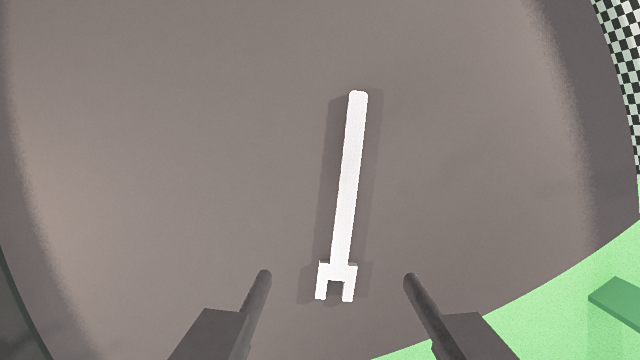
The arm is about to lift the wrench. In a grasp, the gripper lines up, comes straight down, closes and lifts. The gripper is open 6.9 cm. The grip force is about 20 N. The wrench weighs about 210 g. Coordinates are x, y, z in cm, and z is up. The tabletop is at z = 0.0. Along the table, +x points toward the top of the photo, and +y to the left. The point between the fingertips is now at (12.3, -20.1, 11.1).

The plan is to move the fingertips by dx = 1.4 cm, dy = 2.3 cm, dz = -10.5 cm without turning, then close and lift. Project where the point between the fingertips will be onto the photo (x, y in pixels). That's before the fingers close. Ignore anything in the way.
(304, 215)

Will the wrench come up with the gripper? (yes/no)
no

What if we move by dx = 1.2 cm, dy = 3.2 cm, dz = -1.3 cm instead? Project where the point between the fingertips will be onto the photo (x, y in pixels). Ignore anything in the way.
(279, 251)

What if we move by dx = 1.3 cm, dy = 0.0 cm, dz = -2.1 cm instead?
(336, 246)
